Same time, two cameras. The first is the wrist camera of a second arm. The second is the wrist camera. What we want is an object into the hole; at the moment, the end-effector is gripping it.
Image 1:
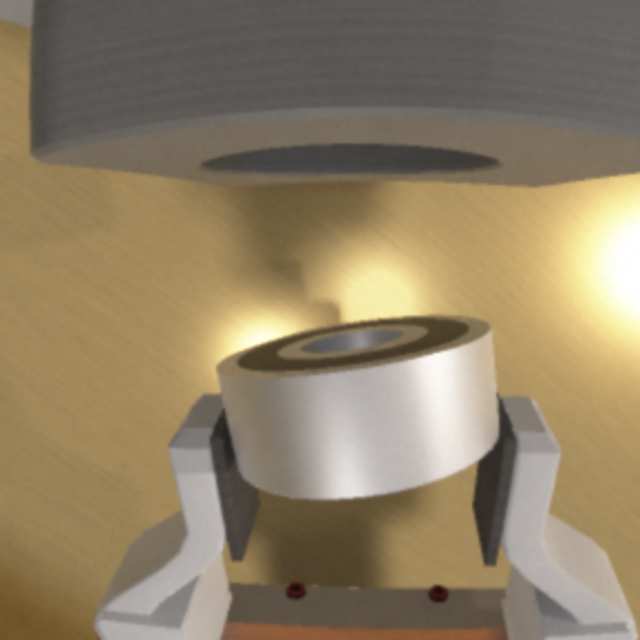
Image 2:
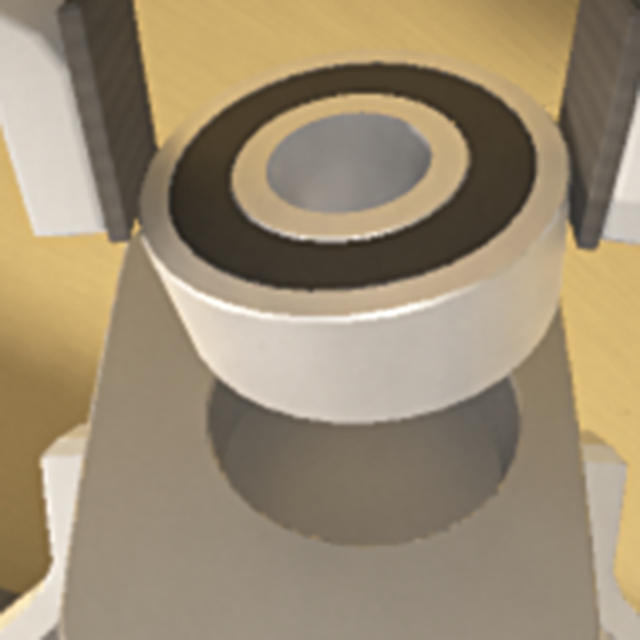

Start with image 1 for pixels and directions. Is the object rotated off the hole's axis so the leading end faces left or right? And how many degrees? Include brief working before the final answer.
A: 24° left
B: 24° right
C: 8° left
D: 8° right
Leading end at (352, 340)
10 mm back along its center line: (362, 406)
If it were straight, that would be at (352, 406)
The difference has a component of 9.7 px right
At about 6.8 px/mm, that's 9.7 / 6.8 = 1.4 mm
Its rear end leans asin(1.4 / 10) = 8° that way, so its leading end points left
So: C

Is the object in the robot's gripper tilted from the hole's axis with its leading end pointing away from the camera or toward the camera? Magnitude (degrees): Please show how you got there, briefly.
If it were straight, the object would be seen about 102° from end-on
It's seen about 100° from end-on
Its rear end leans 102 - 100 = 2° toward the camera, so its leading end points away from the camera
So: Away, 2°

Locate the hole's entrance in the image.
(349, 163)

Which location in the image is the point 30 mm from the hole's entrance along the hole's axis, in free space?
(351, 374)

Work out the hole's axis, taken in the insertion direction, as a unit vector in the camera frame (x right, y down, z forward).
[-0.01, -0.92, -0.39]

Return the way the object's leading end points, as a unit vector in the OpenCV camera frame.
[-0.15, -0.93, -0.35]

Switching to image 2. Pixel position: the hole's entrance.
(365, 405)

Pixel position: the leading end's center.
(369, 267)

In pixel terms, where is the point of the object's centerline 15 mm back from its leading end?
(348, 162)

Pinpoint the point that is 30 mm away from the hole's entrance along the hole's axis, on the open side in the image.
(371, 235)

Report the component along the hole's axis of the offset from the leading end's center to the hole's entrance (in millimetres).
25.0 mm

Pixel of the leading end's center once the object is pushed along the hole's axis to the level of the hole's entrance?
(364, 404)

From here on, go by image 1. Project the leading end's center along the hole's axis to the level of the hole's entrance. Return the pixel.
(350, 163)
